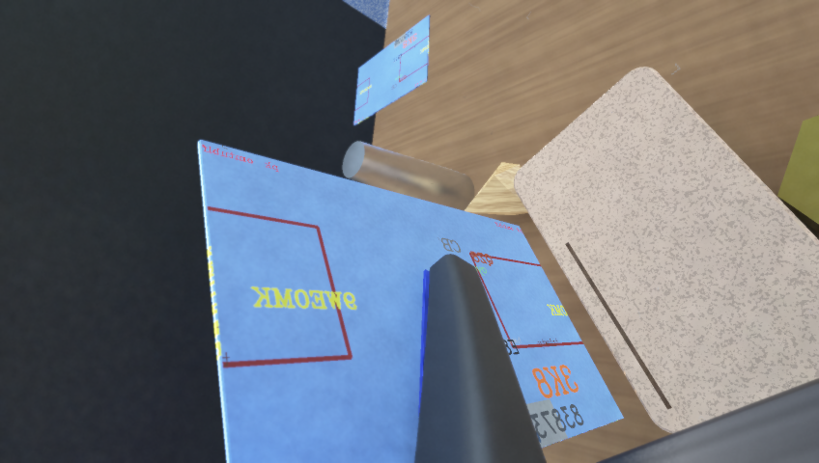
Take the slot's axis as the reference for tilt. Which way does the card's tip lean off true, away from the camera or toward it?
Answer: Toward

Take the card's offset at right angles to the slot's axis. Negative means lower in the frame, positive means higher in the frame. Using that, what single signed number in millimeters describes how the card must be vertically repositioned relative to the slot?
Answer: -2.4 mm

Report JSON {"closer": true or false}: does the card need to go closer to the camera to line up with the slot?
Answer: {"closer": true}

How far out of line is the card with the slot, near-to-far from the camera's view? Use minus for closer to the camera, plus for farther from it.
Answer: +1.2 mm

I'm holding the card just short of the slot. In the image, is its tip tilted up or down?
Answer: Down

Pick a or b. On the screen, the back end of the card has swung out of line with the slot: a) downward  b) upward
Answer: b
